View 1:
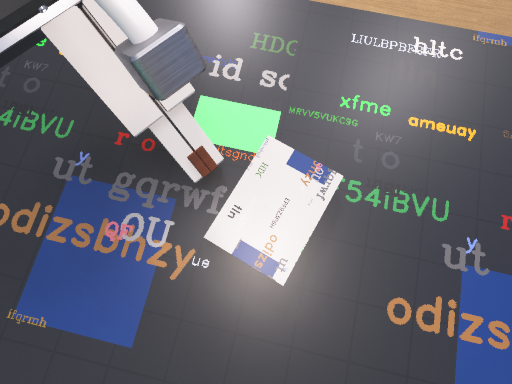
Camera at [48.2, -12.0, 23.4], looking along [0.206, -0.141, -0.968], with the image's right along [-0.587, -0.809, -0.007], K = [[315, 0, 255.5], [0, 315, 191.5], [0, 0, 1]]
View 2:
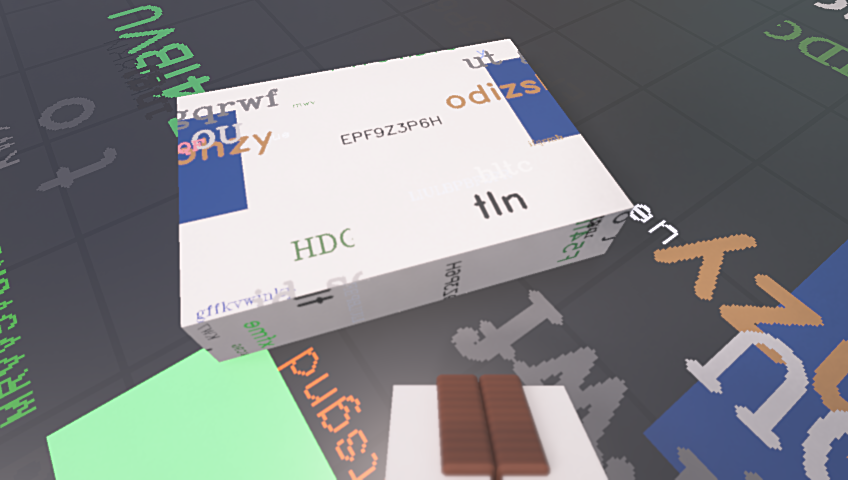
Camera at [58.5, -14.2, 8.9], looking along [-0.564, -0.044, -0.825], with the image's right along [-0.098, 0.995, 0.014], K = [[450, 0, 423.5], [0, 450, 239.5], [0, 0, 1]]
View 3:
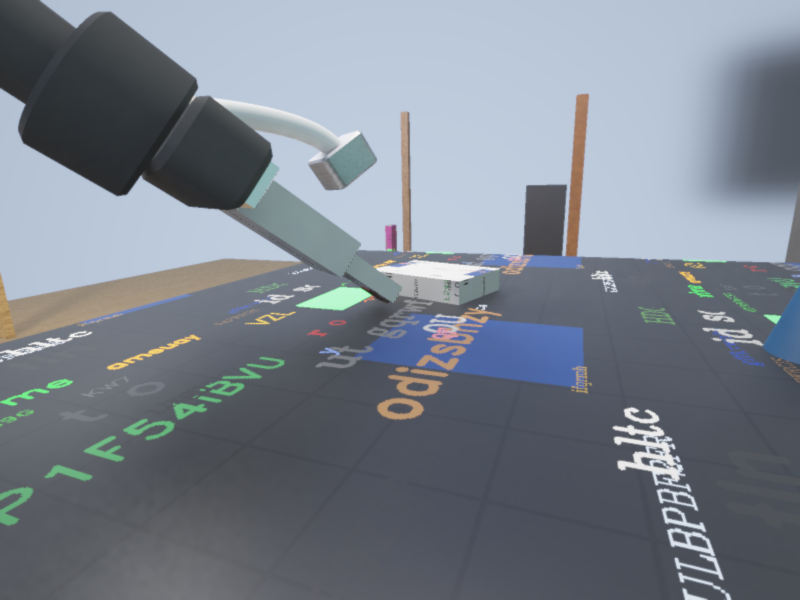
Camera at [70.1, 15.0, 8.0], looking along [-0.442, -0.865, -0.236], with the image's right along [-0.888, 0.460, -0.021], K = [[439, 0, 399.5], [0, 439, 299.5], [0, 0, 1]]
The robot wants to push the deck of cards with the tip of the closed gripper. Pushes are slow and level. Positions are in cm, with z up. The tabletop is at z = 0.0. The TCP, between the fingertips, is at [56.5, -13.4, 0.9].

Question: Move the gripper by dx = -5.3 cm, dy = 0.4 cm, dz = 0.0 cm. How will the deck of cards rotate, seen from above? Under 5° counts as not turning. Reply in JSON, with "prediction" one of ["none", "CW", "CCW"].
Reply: {"prediction": "CCW"}
